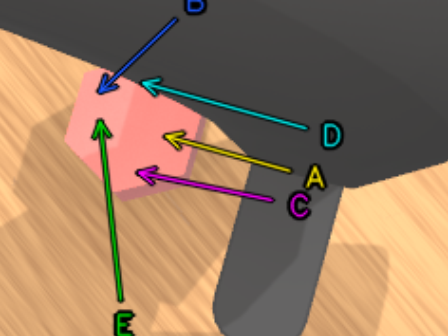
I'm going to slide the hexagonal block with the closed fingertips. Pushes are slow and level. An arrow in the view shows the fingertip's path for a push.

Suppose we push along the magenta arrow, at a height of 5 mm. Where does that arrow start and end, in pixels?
From (272, 200) to (139, 172)

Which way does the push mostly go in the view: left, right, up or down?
left

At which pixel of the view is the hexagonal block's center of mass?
(137, 130)

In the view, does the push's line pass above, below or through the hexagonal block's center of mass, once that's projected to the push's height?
Below it

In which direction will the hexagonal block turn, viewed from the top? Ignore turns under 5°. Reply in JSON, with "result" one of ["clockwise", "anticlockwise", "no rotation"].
{"result": "clockwise"}
